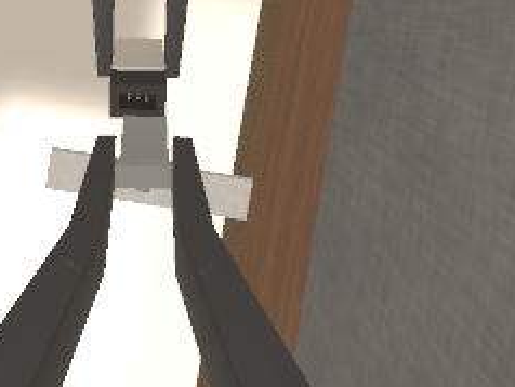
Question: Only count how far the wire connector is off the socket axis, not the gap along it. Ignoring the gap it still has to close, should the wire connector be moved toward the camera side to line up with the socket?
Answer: No

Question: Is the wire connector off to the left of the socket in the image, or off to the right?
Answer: It's off to the right.

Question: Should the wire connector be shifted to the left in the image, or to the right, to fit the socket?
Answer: It should be shifted to the left.

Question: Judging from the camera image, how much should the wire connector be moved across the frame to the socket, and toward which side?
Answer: 2 mm toward the left
